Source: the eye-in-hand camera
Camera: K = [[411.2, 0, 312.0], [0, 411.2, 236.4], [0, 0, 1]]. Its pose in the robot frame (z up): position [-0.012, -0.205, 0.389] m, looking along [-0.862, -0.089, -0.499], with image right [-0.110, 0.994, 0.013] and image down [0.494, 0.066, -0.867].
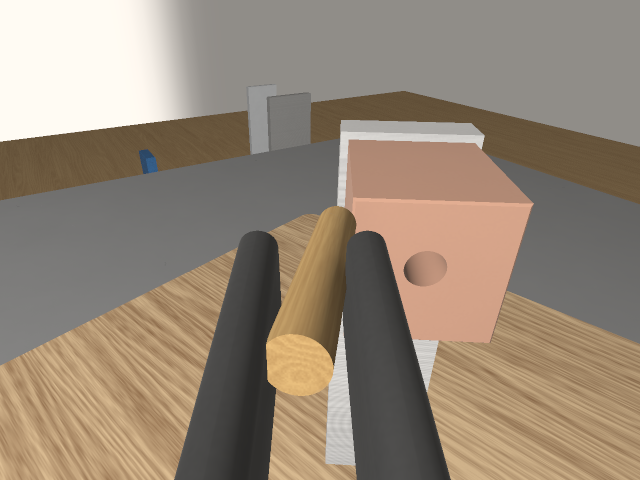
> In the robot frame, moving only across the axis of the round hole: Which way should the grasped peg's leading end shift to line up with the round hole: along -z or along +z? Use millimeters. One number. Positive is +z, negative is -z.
-12.8

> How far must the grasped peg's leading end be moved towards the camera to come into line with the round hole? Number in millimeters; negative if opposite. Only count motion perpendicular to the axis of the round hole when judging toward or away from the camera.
-17.8

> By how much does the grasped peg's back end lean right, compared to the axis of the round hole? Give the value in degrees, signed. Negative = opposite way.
-4
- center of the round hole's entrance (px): (425, 269)
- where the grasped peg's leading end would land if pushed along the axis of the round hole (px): (337, 217)

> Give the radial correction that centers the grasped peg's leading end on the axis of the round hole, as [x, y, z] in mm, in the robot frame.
[-1.2, 21.4, -12.8]

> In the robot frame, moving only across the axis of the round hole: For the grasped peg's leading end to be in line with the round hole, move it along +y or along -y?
+y
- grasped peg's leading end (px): (337, 224)
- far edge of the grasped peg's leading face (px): (340, 242)

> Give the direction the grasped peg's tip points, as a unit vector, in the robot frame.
[-0.99, 0.04, -0.15]
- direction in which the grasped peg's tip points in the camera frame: [0.15, -0.36, 0.92]

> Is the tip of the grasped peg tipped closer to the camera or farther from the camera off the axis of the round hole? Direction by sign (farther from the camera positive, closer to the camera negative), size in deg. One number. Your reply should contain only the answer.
10

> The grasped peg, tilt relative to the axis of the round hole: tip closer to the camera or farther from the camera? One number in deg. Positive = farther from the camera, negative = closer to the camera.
10
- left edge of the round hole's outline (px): (403, 272)
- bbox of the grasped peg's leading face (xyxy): [318, 206, 356, 242]
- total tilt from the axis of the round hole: 10°
